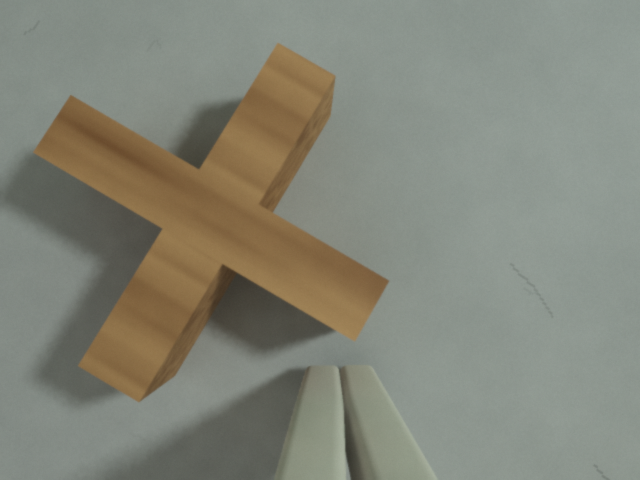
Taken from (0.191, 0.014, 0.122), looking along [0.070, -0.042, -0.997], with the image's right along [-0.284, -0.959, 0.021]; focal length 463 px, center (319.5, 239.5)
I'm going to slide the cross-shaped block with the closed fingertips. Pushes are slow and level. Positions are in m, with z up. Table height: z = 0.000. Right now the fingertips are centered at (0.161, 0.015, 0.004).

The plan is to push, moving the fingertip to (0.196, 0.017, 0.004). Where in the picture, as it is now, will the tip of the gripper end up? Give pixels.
(292, 261)

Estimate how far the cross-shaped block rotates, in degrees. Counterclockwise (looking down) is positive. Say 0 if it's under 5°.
22
